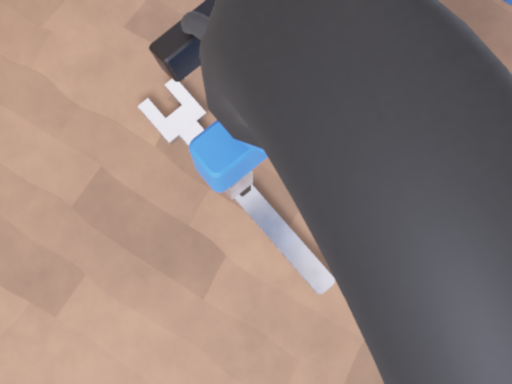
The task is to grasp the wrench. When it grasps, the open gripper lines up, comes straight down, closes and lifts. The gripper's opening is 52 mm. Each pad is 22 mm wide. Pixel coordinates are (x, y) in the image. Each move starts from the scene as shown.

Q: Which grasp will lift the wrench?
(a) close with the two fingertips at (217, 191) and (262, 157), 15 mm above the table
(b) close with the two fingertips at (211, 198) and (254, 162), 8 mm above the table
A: (b)

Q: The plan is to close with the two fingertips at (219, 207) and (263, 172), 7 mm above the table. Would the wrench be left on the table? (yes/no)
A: no

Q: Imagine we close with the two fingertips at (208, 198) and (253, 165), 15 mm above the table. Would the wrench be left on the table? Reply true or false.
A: true

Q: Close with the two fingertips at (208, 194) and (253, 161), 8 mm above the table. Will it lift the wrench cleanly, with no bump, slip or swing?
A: Yes.

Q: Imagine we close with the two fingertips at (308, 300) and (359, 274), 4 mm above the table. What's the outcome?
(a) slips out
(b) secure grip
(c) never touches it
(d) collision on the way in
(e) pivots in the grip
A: e

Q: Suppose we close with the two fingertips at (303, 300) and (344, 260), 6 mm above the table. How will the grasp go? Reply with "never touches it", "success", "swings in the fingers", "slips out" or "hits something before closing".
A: swings in the fingers

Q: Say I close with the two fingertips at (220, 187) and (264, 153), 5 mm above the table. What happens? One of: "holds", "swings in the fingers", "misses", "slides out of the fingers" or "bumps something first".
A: holds

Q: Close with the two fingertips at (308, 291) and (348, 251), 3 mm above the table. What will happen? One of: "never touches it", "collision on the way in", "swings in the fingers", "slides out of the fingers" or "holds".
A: swings in the fingers
